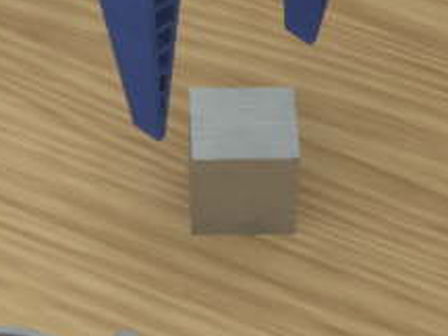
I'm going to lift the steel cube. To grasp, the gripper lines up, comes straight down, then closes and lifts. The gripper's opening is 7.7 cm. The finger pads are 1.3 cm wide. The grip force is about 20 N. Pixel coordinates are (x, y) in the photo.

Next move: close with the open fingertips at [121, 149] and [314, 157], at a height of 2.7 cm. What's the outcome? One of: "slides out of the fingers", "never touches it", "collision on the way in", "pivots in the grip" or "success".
success
